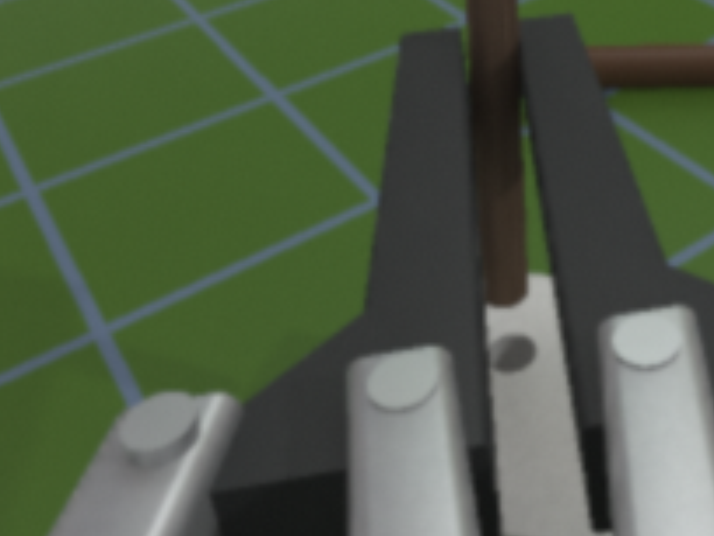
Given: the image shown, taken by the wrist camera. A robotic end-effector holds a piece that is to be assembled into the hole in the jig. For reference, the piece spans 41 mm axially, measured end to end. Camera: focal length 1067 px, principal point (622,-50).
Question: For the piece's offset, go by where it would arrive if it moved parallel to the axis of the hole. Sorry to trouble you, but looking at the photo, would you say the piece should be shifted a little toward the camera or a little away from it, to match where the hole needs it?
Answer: toward
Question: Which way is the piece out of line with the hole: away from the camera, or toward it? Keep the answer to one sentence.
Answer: It is out of line away from the camera.
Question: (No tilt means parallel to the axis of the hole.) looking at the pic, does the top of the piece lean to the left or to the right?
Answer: right
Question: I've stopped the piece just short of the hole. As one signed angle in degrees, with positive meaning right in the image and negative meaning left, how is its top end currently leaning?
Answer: 4°
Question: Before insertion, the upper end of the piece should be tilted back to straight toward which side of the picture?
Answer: Left
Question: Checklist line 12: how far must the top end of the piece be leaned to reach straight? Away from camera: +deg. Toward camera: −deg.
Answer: -11°
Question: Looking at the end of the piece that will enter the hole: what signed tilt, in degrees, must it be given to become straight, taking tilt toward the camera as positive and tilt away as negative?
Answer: -11°
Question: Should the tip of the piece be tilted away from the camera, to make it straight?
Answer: Yes
